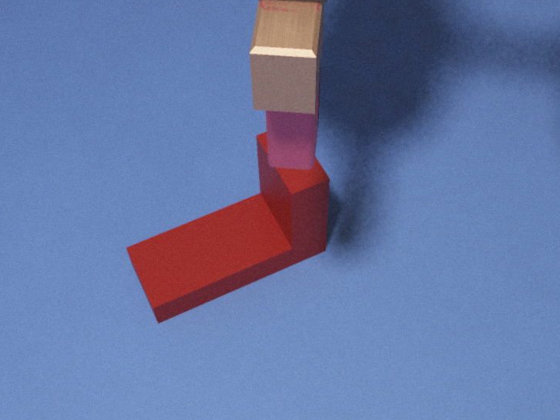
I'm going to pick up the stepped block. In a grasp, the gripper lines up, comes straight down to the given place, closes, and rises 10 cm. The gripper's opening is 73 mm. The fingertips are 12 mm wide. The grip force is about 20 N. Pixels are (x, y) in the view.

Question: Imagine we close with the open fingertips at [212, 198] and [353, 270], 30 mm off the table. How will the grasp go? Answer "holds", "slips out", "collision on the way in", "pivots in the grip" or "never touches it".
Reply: slips out
